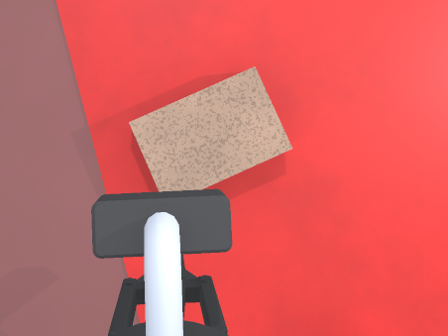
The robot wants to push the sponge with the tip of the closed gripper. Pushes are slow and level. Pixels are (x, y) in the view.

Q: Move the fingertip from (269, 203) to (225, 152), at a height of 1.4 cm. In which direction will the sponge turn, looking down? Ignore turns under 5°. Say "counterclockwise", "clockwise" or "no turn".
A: no turn
